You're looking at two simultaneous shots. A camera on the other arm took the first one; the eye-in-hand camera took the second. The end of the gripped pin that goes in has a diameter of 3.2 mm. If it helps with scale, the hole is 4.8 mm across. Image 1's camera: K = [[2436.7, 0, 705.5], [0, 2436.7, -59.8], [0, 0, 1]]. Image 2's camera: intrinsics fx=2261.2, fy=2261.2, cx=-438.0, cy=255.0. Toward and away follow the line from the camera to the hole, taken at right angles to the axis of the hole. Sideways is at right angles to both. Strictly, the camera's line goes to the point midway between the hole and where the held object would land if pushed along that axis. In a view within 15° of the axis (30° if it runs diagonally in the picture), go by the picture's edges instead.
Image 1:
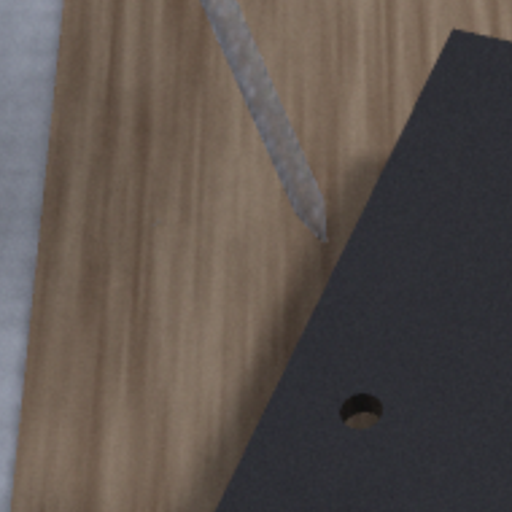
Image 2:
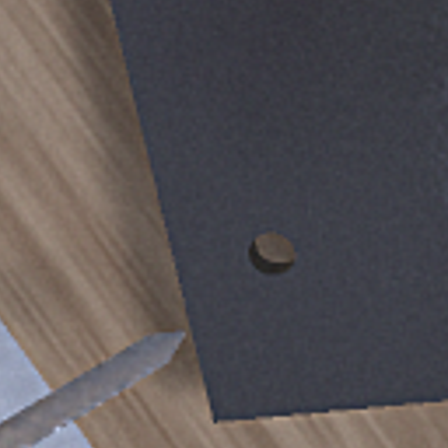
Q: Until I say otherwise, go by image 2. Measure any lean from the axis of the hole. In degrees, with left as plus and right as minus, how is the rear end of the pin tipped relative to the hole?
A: +16.3°
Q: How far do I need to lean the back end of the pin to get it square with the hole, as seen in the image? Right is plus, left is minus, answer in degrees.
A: 16.3°
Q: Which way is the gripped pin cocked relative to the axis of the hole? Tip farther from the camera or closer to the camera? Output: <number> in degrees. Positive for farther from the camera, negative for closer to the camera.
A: -7.2
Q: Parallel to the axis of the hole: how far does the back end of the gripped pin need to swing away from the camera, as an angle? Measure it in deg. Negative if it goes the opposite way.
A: -7.2
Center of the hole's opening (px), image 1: [361, 411]
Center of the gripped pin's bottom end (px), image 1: [324, 241]
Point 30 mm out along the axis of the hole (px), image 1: [340, 240]
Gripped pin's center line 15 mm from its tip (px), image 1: [277, 133]
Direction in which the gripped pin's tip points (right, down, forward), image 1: [0.24, 0.80, 0.55]
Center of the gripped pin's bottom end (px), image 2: [183, 333]
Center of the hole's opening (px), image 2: [271, 254]
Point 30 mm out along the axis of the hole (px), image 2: [209, 365]
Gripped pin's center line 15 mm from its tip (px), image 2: [98, 385]
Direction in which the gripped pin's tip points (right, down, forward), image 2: [0.70, -0.30, 0.65]
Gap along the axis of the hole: 26.3 mm
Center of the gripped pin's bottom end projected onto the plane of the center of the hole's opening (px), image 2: [240, 238]
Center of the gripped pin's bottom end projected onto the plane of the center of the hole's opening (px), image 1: [344, 389]
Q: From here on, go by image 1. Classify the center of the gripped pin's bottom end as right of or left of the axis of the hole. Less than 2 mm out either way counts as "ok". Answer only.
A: ok
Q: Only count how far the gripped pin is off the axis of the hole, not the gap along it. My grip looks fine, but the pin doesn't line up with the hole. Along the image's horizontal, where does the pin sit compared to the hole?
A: To the left of it.
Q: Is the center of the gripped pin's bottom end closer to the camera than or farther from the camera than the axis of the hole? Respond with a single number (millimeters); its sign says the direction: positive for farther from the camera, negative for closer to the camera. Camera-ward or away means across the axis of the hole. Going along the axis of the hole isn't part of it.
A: 3.3
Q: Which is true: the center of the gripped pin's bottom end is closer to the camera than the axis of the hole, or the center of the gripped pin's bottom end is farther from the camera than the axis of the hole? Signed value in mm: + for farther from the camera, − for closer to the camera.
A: 3.3
